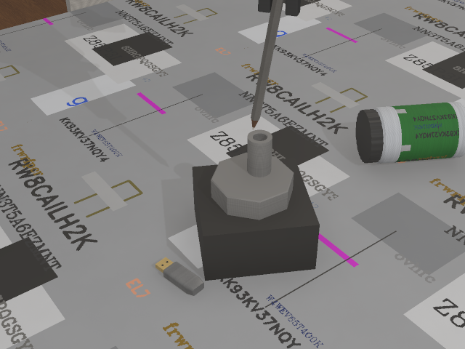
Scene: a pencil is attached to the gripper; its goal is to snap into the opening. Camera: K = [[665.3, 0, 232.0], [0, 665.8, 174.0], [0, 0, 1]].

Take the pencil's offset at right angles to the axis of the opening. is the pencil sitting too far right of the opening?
no
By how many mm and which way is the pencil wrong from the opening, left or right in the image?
5.6 mm left
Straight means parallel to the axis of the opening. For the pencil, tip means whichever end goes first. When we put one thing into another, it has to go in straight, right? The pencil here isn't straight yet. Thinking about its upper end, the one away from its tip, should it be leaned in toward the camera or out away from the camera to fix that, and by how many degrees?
Out away from the camera, 10 degrees.
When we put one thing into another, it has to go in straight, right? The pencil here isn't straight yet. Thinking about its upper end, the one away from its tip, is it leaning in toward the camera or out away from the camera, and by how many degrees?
In toward the camera, 10 degrees.
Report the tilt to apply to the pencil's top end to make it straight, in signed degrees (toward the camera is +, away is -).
-10°
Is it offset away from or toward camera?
Toward
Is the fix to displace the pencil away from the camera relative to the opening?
Yes
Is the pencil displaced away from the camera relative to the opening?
No
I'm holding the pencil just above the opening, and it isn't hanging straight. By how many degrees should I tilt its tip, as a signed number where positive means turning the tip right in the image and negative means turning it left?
8°
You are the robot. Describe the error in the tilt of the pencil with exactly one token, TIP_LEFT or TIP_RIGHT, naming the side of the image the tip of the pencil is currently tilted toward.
TIP_LEFT
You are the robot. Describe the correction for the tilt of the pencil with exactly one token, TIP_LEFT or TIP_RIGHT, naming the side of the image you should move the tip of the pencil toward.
TIP_RIGHT
